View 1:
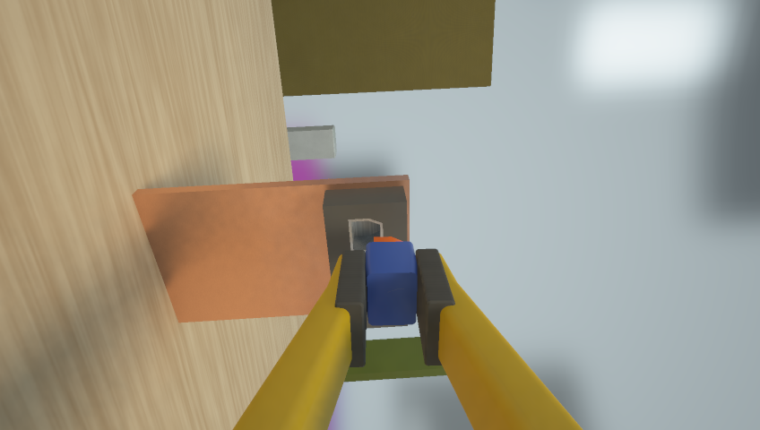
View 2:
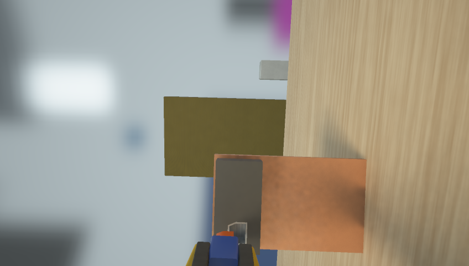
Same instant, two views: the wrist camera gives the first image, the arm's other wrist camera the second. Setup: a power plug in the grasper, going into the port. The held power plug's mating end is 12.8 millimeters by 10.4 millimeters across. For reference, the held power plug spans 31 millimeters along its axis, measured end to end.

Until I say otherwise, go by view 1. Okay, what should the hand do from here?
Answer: Swing the power plug's tail end 8 deg away from the camera, pivoting on its tip. Move the power plug 7.8 mm left. Then push it straight in.
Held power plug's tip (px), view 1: (388, 252)
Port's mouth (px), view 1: (366, 235)
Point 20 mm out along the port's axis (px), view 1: (367, 266)
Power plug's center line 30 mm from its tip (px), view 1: (392, 298)
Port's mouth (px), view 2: (237, 233)
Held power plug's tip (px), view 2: (224, 240)
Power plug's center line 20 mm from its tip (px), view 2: (223, 261)
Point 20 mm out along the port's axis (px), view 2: (237, 247)
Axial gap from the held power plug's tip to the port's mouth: 12.0 mm
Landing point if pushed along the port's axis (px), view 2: (225, 232)
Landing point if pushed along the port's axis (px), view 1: (386, 235)
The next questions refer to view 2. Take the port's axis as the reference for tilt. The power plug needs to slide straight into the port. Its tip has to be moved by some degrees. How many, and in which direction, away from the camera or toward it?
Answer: 8 degrees, away from the camera.
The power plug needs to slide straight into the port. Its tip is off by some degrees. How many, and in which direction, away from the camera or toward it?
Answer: 8 degrees, toward the camera.
